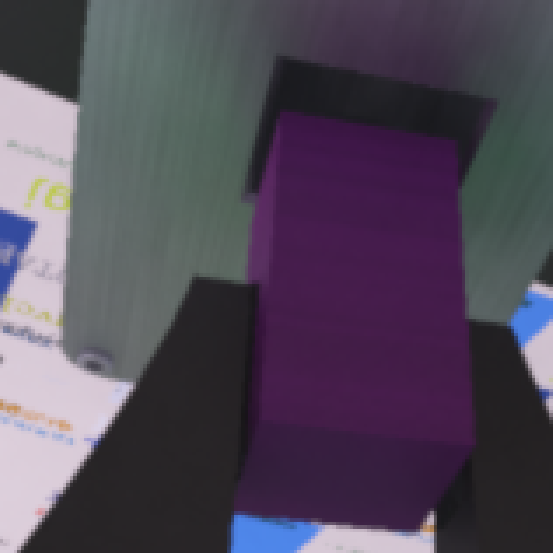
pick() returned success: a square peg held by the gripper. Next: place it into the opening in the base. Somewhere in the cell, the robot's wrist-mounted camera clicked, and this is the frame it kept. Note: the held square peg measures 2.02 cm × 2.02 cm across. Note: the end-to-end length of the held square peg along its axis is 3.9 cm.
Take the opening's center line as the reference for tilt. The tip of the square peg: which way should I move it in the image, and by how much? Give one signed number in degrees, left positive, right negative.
-2.3°

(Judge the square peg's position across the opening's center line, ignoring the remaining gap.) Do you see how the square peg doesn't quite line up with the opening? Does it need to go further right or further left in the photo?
It needs to go further right.

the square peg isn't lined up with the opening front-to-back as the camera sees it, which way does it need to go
forward, toward the camera
